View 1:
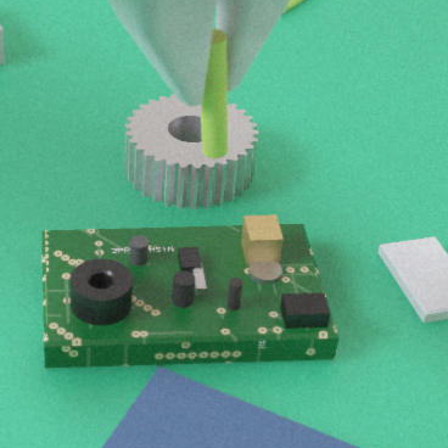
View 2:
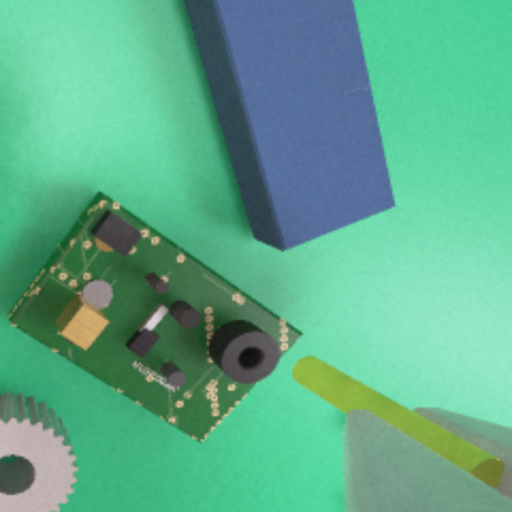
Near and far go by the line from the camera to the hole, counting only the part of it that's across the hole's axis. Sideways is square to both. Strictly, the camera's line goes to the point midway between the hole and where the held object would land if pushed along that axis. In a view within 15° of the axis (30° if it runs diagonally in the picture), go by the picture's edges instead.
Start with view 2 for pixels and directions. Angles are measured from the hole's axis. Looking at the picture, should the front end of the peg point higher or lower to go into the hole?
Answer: higher
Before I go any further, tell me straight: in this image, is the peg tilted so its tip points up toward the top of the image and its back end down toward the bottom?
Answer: No
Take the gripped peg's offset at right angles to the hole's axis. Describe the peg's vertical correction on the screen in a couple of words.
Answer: Move it down
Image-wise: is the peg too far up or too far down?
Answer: Too far up
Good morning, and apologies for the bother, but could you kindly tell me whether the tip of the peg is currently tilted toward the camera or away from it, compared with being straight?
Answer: Toward
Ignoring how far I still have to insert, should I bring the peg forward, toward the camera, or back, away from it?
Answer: I should bring it back.
